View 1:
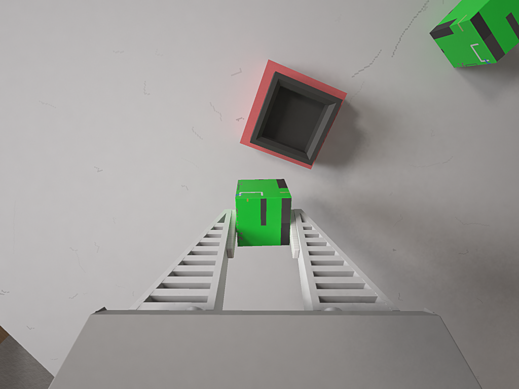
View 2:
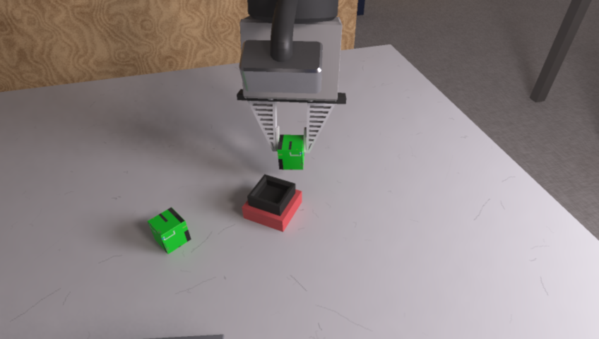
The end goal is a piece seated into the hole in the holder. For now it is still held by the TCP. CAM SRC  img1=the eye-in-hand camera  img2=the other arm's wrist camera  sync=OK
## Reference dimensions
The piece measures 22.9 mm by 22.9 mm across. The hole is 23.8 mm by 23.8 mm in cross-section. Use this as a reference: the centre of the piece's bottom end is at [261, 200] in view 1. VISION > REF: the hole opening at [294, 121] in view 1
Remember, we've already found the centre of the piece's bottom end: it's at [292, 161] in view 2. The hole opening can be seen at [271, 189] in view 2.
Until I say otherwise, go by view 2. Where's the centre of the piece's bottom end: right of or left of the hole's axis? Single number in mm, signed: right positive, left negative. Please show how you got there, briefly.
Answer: Leading end at [292, 161], hole at [271, 189]
Gap along the axis ≈ 0.7 mm
Pushed straight in, it lands at [292, 162]
Its miss has a component of 21.9 px right
Scale that way ≈ 1.07 px/mm
Offset = 21.9 / 1.07 = 20.5 mm
Final answer: +20.5

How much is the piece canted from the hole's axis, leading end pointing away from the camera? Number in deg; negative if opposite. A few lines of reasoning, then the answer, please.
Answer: Leading end at [292, 161]
20 mm back along its center line: [290, 146]
If it were straight, that would be at [291, 145]
The difference has a component of 0.3 px toward the camera
At about 0.65 px/mm, that's 0.3 / 0.65 = 0.5 mm
Its back end leans asin(0.5 / 20) = 1° that way, so its leading end points away from the camera
Final answer: +1

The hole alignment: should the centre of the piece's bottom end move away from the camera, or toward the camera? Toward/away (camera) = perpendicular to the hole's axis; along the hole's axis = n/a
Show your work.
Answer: Leading end at [292, 161], hole at [271, 189]
Gap along the axis ≈ 0.7 mm
Pushed straight in, it lands at [292, 162]
Its miss has a component of 25.9 px away from the camera
Scale that way ≈ 0.71 px/mm
Offset = 25.9 / 0.71 = 36.5 mm
Final answer: toward

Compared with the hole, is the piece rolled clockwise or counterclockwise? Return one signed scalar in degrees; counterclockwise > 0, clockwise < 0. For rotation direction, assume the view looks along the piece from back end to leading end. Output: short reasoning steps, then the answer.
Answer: Across its leading end, its midline runs from [280, 161] to [303, 162]
Matched to the hole, that would run from [281, 159] to [302, 164]
So it's rolled about 21° counterclockwise
Final answer: +21

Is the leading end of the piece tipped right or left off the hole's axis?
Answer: right

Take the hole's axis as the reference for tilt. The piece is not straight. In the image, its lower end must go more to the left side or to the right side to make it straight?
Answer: left

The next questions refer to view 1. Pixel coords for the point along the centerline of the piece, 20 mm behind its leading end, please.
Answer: [263, 218]

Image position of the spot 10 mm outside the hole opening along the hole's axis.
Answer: [298, 124]

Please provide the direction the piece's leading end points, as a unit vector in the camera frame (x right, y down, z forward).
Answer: [-0.03, -0.36, 0.93]

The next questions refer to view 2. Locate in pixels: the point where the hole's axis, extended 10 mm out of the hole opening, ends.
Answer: [270, 181]

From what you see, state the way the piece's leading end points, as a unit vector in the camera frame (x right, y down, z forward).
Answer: [0.04, 0.73, 0.68]

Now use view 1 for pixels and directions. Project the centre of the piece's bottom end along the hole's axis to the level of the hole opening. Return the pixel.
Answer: [261, 199]

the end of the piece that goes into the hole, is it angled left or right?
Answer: left

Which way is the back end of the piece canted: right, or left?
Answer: It's canted right.
